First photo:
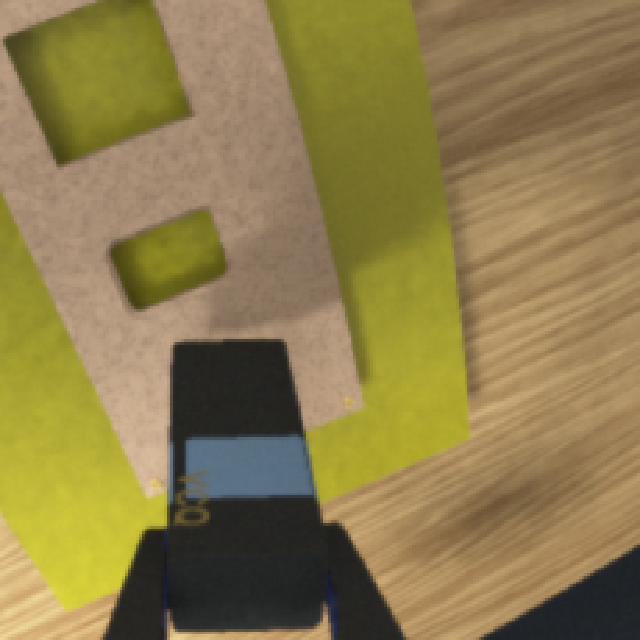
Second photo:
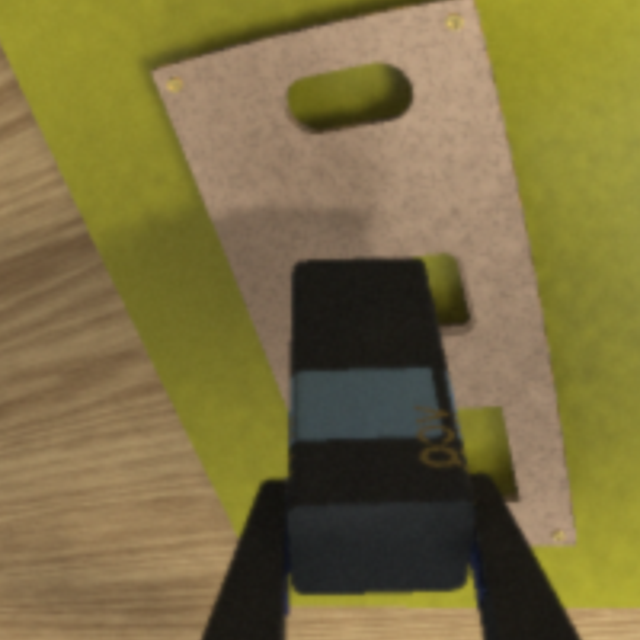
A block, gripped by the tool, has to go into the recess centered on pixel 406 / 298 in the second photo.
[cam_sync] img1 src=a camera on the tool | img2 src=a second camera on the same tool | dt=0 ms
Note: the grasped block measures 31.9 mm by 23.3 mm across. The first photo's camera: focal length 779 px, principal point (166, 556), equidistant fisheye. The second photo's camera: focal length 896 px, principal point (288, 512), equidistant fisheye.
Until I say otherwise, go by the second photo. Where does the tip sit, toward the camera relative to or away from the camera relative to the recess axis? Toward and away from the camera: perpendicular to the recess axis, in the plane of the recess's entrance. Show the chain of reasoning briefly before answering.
The second photo: tip at (359, 299), recess at (406, 298)
The first photo: tip at (229, 375), recess at (172, 263)
Let g be the gap along the axis, d the offset away from the second photo's camera, and s the offset to the right in the second photo
s ≈ -11.6 mm
In the second photo it looks 3.9 mm out along the axis: 0.56 g + 0.83 d + 0.03 s = 3.9
In the first photo it looks 34.9 mm out along the axis: 0.43 g - 0.63 d - 0.65 s = 34.9
Solving: g = 35.8 mm, d = -19.0 mm
Answer: Toward
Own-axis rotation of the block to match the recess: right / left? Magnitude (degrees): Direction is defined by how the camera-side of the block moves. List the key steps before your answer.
Across its tip, its midline runs from (294, 301) to (424, 297)
Matched to the recess, that would run from (297, 315) to (422, 283)
So it's rolled about 15° right
Answer: Left, 15°
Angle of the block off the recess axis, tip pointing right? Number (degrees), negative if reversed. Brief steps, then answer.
Tip at (359, 299)
50 mm back along its center line: (371, 430)
If it were straight, that would be at (305, 430)
The difference has a component of 61.2 px right
At about 4.98 px/mm, that's 61.2 / 4.98 = 12.3 mm
Its rear end leans asin(12.3 / 50) = 14° that way, so its tip points left
Answer: -14
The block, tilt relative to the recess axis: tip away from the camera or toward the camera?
Away
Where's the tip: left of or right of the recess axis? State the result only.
Left
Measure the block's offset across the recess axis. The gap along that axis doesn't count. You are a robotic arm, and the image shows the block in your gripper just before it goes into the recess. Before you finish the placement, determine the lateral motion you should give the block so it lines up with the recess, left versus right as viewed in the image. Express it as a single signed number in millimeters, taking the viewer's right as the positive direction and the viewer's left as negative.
+11.6 mm
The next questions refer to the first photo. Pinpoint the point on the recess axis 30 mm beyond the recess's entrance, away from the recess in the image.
(200, 301)
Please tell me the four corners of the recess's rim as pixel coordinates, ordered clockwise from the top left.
(107, 249), (211, 208), (233, 277), (135, 317)
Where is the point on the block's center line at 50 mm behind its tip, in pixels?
(239, 489)
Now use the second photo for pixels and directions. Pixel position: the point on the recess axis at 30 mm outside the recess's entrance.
(386, 358)
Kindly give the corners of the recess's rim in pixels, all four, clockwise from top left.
(340, 268), (453, 255), (471, 328), (363, 338)
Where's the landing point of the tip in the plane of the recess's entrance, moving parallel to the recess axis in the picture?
(387, 231)
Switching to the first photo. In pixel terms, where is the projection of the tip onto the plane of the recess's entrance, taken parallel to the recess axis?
(194, 322)
